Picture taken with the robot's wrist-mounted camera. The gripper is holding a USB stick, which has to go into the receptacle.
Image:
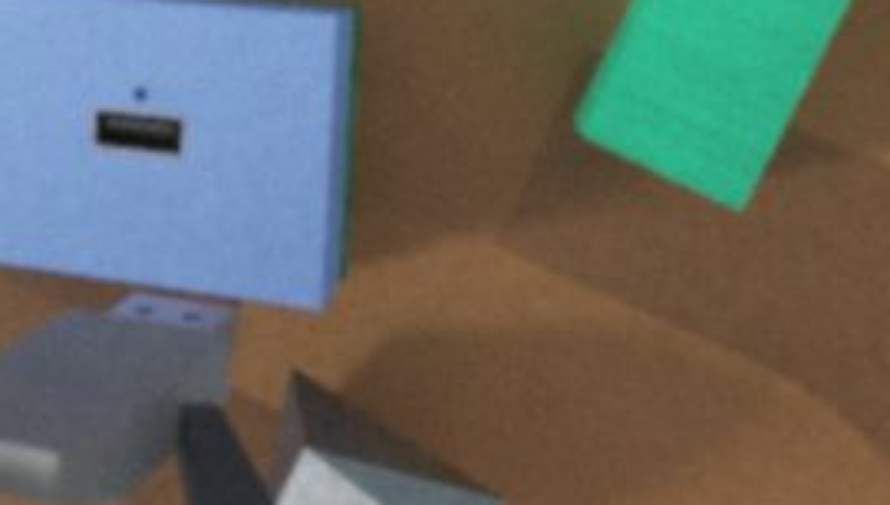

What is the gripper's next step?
Tilt the USB stick's tail end 9° right and 4° up in the image, pivoting on its tip. Roll it 3° clockwise, as seen from its tail end. Shift the USB stick 16 mm left and 15 mm up in the image. Then push it straight in.
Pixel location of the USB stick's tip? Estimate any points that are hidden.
[186, 320]
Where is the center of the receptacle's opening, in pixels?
[138, 132]
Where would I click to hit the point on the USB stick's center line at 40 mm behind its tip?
[26, 446]
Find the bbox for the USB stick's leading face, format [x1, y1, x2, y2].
[134, 292, 240, 350]
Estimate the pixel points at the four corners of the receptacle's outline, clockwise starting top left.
[96, 109], [183, 119], [181, 155], [94, 145]
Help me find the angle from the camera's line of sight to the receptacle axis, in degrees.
14°
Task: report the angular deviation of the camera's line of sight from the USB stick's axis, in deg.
26°
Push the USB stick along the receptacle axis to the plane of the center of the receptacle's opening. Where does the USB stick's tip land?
[251, 247]
